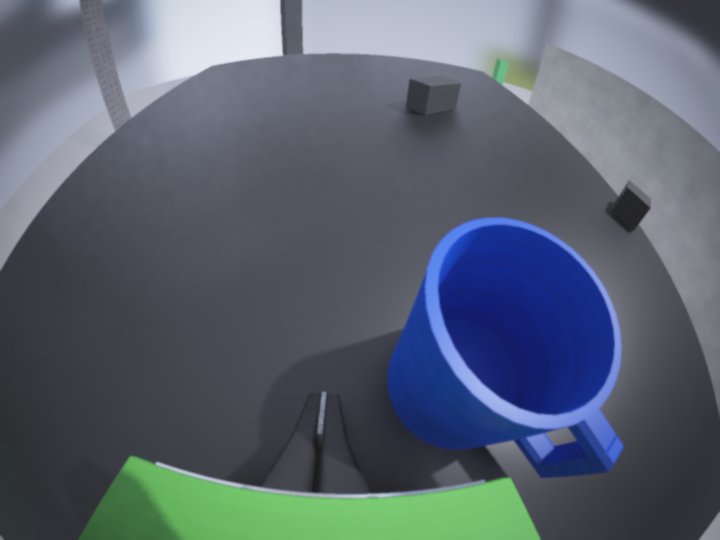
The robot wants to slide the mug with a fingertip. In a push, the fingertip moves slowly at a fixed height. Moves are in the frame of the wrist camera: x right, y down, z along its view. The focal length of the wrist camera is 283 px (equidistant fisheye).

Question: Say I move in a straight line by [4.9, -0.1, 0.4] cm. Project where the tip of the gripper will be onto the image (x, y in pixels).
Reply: [427, 391]

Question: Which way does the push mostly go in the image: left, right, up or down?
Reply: right

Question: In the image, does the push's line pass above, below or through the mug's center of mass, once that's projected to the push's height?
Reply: Through it

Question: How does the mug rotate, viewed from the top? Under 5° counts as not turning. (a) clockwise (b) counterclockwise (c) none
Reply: c

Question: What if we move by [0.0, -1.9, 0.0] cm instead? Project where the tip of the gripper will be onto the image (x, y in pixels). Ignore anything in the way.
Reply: [323, 360]

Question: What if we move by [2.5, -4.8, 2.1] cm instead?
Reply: [378, 291]

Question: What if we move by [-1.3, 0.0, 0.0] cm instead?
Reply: [296, 397]
